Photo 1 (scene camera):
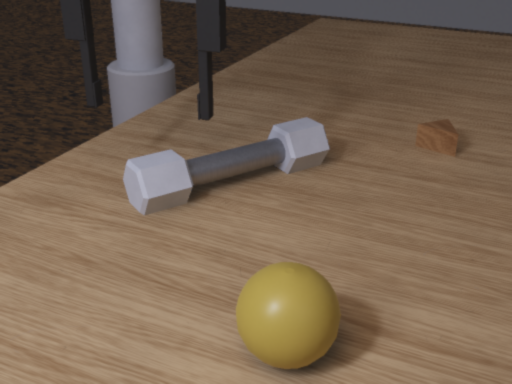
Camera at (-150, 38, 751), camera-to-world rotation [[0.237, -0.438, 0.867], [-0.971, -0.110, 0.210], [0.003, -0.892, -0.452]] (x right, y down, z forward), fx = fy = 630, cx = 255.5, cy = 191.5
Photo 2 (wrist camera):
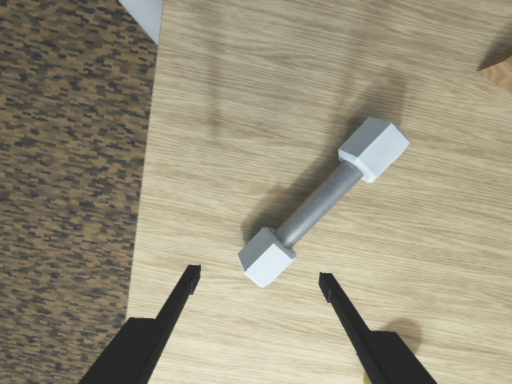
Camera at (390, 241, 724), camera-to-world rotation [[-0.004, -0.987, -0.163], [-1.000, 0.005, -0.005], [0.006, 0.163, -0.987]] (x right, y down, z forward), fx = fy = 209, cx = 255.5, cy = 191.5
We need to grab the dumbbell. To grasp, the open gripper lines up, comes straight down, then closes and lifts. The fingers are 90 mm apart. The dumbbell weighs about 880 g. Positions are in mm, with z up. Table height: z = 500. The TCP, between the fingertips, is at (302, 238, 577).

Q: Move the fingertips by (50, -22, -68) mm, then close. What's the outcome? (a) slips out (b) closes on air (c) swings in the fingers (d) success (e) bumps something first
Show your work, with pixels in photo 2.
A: Open fingertips: (236, 191) and (322, 197)
Their height above the table: 9 mm
Way in: a finger hits the dumbbell at (331, 196).
Answer: e
